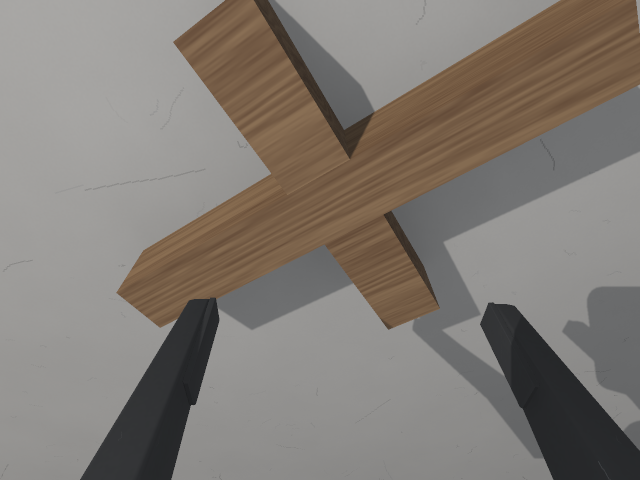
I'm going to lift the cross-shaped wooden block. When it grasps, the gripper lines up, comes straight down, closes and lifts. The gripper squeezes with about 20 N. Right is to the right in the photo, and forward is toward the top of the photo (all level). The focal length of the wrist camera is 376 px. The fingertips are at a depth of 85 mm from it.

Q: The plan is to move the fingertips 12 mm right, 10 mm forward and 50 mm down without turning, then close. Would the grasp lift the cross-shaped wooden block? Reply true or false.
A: false
